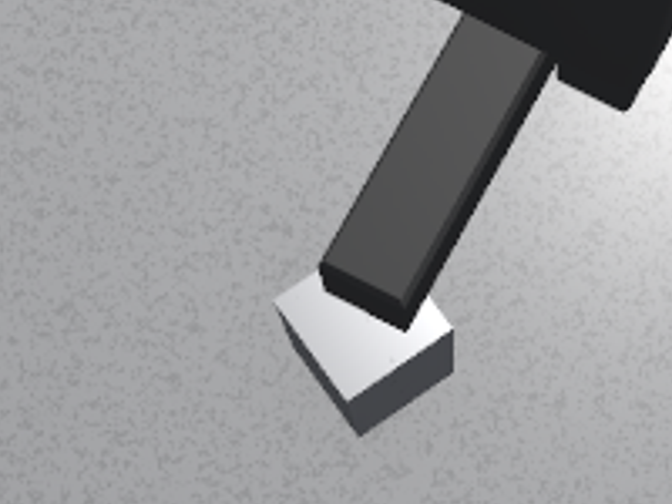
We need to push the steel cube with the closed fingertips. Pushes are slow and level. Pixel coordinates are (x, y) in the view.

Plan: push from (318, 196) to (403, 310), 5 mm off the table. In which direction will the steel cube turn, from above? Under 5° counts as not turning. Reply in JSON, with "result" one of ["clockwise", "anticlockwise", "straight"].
{"result": "clockwise"}
